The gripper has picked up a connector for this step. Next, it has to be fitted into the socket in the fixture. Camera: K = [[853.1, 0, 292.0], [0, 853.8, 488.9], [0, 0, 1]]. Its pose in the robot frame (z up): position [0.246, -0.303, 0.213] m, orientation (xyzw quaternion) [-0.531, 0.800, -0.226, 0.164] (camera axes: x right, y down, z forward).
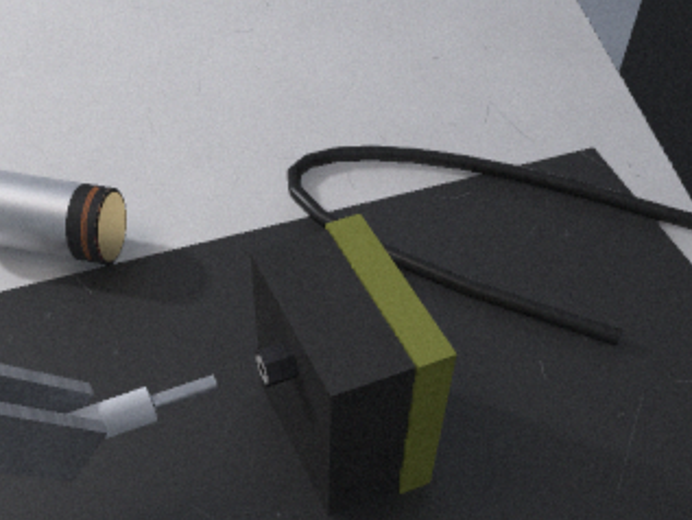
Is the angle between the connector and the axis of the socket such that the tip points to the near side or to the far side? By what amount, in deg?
1 degree to the near side
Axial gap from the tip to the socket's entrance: 12.0 mm
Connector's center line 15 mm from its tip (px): (162, 400)
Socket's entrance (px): (262, 369)
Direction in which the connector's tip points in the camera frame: [0.92, -0.34, 0.18]
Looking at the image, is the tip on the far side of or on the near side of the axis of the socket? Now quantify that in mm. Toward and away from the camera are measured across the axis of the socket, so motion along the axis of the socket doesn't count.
Can't tell exactly from this view: probably between 2.0 mm to the near side and 10.0 mm to the far side. A closer look or another angle would help.
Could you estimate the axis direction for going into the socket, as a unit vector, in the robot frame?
[0.00, -1.00, 0.00]
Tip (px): (217, 381)
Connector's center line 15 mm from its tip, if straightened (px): (162, 399)
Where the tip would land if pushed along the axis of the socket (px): (260, 367)
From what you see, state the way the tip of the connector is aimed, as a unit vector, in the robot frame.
[0.00, -1.00, 0.01]
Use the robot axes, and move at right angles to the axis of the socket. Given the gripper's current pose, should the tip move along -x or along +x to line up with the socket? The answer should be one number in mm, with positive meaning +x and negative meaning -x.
-1.5
